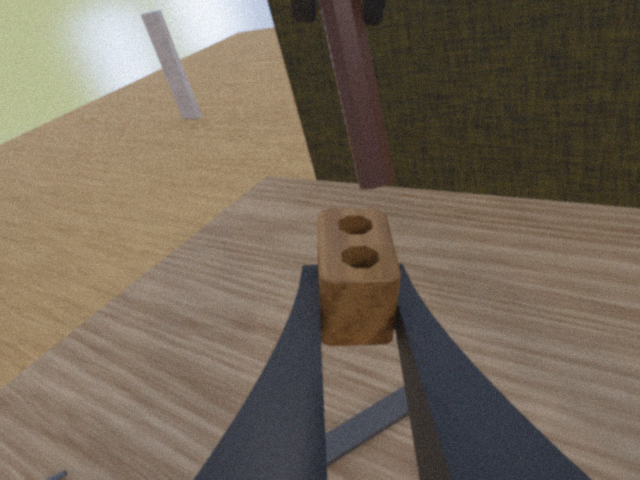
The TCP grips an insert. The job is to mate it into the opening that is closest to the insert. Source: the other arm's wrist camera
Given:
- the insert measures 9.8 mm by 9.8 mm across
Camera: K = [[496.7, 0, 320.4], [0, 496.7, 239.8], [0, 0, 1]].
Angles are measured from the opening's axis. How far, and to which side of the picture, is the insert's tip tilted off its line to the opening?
15° to the right
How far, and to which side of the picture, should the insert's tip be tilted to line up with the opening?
15° to the left
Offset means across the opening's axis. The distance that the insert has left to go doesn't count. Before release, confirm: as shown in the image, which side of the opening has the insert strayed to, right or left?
Right
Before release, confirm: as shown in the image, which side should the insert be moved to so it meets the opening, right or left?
Left
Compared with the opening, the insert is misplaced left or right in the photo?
Right
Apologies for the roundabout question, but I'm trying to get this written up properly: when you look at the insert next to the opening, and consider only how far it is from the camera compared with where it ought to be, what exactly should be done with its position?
Move it farther from the camera
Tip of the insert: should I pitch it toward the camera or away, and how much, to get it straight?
Away, 15°
